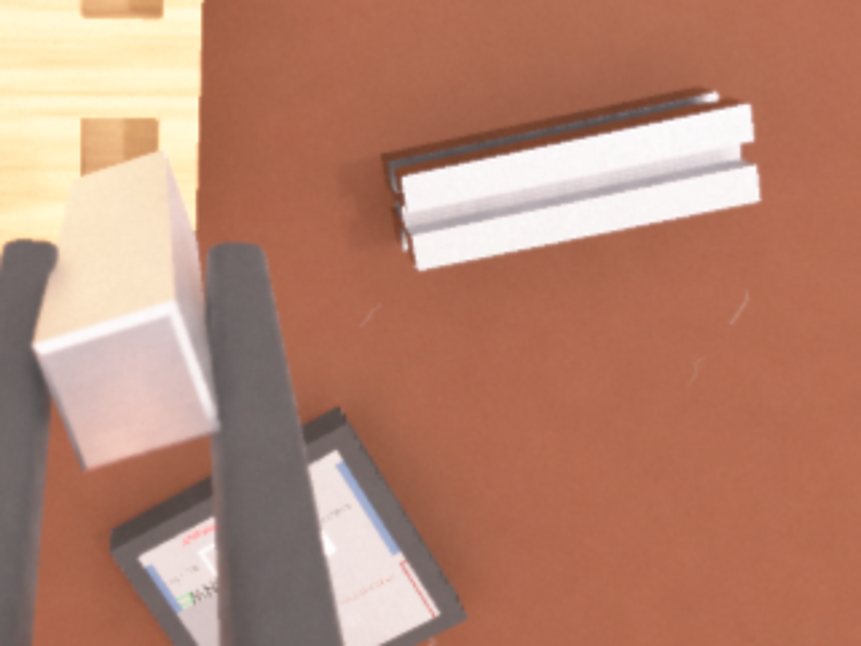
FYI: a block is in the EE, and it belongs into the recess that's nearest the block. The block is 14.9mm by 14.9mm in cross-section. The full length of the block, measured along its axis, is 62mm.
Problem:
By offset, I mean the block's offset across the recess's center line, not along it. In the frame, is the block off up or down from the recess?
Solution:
up
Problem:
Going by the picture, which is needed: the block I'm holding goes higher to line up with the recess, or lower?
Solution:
lower
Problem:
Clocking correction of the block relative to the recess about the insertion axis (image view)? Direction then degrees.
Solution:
CW 20 deg
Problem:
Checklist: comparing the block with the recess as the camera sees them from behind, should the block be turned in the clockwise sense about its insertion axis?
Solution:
Yes
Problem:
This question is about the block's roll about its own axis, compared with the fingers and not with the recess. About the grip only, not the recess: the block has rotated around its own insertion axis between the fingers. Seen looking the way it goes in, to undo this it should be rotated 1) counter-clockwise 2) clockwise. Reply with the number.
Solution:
2
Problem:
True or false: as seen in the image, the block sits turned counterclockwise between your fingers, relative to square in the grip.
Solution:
True
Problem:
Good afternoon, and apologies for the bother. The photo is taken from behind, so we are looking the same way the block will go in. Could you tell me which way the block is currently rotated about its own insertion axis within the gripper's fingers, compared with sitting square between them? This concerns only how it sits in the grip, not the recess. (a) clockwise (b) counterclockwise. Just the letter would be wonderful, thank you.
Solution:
b
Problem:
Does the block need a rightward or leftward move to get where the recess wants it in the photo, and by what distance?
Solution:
Leftward, 3.3 mm
